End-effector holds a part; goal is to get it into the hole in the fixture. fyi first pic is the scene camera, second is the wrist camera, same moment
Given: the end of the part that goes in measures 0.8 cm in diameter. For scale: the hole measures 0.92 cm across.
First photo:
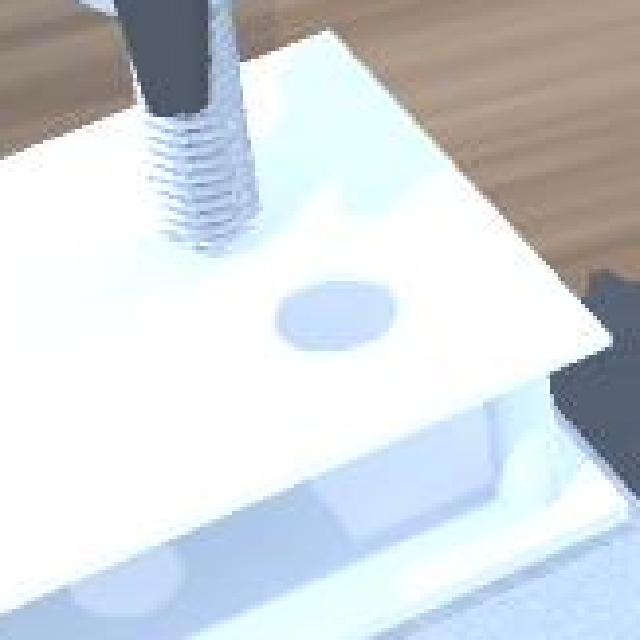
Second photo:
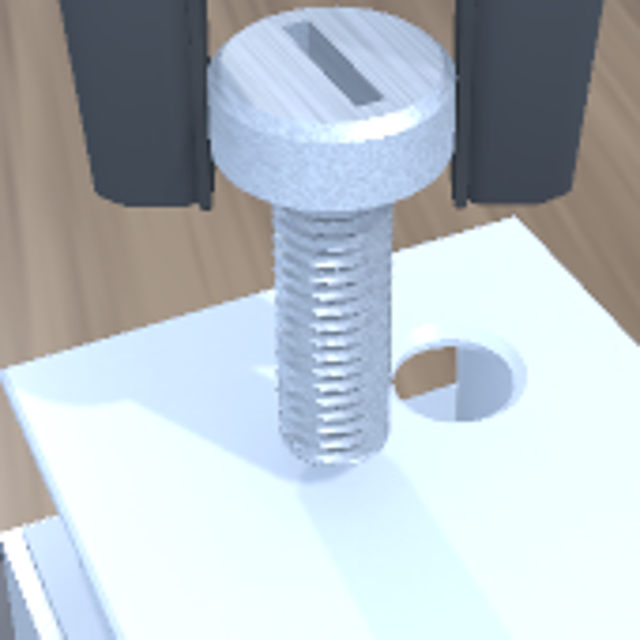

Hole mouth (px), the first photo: [334, 304]
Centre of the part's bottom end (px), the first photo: [209, 216]
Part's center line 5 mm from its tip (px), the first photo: [201, 164]
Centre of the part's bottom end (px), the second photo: [334, 429]
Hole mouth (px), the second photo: [453, 371]
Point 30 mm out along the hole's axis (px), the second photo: [467, 25]
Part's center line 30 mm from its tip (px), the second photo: [331, 63]
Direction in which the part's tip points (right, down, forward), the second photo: [0.02, 0.86, 0.51]
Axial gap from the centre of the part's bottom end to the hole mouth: 3 mm
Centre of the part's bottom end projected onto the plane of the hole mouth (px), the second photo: [334, 456]
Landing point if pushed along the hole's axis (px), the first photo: [213, 242]
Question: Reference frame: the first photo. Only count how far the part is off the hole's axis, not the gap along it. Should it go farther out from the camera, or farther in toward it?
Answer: Farther in toward the camera, 10 mm.
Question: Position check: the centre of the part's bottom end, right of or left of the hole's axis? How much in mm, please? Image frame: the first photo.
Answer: Left, 8 mm
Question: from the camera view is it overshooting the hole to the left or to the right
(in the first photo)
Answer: to the left
